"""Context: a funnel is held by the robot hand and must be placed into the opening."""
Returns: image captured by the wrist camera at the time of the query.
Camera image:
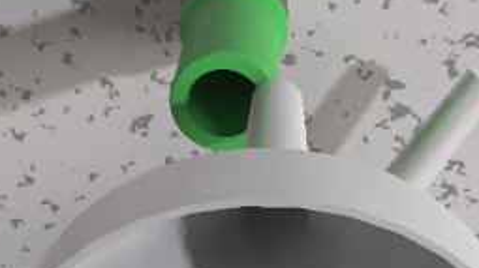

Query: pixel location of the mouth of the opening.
[223, 103]

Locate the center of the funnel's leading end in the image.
[276, 101]

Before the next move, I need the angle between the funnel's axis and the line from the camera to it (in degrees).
22.1°

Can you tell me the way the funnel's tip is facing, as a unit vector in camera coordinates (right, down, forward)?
[0.00, -0.42, 0.91]

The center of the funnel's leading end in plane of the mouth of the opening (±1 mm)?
yes

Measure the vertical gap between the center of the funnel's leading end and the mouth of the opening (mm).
0.3 mm

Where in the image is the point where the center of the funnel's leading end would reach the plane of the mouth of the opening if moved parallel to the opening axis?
[276, 101]

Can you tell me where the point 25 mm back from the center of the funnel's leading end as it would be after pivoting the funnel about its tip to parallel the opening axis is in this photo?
[276, 162]

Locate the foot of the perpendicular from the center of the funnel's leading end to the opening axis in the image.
[223, 104]

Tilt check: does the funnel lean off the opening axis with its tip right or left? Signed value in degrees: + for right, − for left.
0.8

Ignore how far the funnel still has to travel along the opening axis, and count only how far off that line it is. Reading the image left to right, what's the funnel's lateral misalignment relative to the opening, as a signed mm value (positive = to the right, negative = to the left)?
+10.1 mm

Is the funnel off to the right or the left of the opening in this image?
The right

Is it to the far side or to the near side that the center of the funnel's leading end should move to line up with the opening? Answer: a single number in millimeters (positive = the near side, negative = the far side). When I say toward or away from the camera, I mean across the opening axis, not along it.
-1.3

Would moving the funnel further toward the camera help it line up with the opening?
No

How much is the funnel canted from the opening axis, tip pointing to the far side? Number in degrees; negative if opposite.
1.8

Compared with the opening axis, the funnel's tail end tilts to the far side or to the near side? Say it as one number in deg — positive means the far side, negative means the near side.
-1.8
